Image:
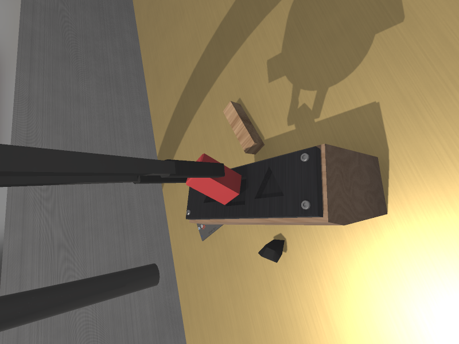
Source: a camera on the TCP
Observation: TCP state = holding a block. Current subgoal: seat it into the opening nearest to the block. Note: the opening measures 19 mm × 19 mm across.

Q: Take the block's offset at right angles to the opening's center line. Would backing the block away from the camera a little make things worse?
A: No

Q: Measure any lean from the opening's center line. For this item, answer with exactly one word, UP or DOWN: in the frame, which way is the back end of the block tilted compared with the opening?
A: UP

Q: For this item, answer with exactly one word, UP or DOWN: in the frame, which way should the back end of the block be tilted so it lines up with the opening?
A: DOWN

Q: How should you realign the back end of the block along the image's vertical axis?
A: Tilt it down

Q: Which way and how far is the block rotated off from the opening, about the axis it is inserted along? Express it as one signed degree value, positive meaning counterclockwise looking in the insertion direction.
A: +20°

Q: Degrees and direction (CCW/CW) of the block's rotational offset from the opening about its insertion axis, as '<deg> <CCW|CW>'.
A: 20 CCW

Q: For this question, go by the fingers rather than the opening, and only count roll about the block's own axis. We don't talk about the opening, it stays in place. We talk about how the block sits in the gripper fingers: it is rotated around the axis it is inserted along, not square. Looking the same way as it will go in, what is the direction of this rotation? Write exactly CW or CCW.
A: CCW

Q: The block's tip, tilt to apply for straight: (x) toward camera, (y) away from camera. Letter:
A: y

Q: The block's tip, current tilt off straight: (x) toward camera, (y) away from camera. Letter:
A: x

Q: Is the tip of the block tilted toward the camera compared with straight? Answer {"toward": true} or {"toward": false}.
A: {"toward": true}
